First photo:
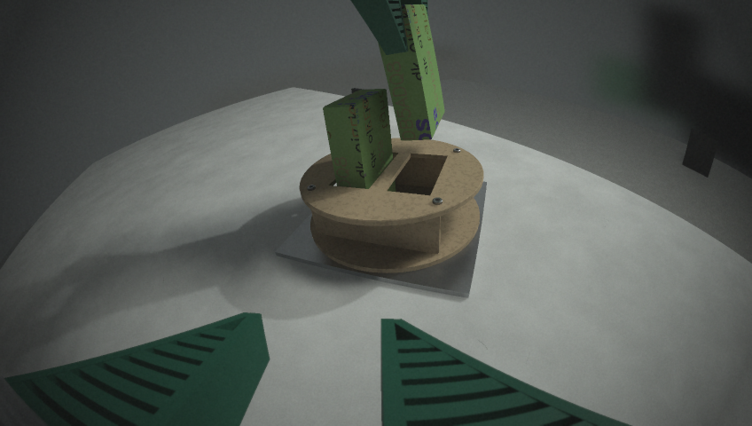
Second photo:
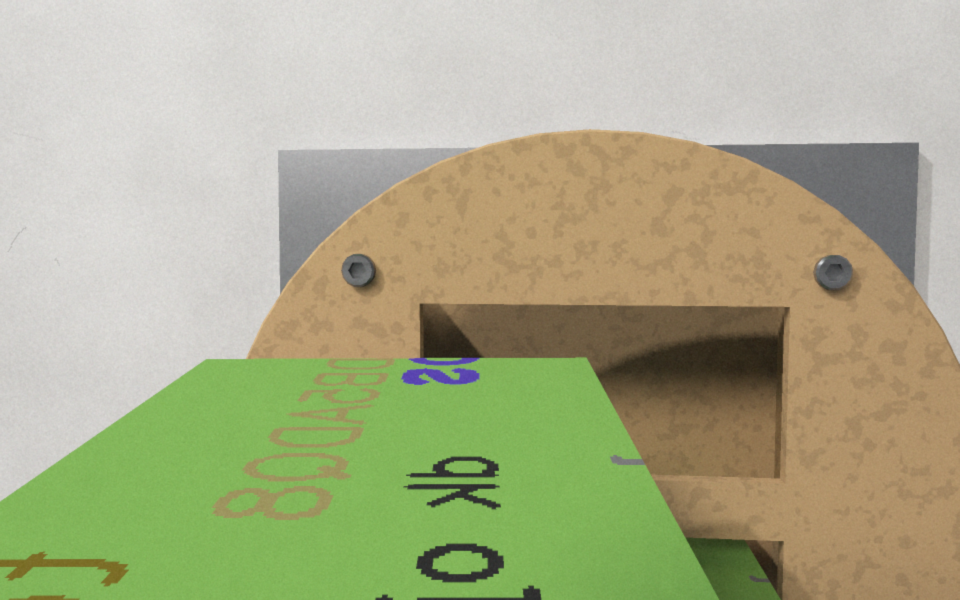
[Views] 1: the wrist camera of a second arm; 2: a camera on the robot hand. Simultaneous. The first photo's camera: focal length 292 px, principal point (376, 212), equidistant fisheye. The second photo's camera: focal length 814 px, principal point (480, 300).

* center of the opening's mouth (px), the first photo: (419, 171)
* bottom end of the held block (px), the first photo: (425, 125)
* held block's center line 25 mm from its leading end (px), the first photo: (418, 91)
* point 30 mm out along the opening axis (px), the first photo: (416, 126)
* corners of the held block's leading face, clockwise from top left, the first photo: (420, 114), (443, 113), (430, 139), (402, 140)
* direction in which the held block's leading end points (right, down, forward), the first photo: [0.23, 0.78, 0.58]
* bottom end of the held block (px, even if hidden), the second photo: (398, 429)
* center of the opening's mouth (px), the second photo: (599, 392)
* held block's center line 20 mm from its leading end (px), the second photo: (380, 486)
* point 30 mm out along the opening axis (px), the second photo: (608, 435)
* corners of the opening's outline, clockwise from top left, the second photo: (419, 303), (789, 306), (785, 484), (420, 472)
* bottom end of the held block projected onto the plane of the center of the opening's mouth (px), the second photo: (426, 399)
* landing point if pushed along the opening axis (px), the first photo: (426, 154)
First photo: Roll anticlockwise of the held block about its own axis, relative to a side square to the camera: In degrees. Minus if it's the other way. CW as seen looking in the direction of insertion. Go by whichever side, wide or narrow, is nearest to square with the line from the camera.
-16
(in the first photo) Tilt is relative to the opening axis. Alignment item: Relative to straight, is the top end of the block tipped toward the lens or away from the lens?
The top end is tipped 4° toward the lens.
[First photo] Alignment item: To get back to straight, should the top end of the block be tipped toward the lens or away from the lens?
The top end should be tipped 4° away from the lens.
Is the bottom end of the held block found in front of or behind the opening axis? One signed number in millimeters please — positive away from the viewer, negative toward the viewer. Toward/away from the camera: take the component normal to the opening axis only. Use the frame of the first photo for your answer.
27.6
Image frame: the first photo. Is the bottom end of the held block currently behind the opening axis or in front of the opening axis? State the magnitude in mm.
27.6 mm behind
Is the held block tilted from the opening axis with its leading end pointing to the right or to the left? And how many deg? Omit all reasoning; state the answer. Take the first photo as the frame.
7 deg right
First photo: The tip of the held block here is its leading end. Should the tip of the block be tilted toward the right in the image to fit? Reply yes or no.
no
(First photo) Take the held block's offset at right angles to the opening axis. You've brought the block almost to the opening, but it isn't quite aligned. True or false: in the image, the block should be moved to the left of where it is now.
True
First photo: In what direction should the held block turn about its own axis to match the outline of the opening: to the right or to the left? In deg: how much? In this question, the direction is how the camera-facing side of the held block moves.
0 deg
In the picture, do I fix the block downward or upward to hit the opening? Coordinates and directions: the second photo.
Fix it upward in the picture.
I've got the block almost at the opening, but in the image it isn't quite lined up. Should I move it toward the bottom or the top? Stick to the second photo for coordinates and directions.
top
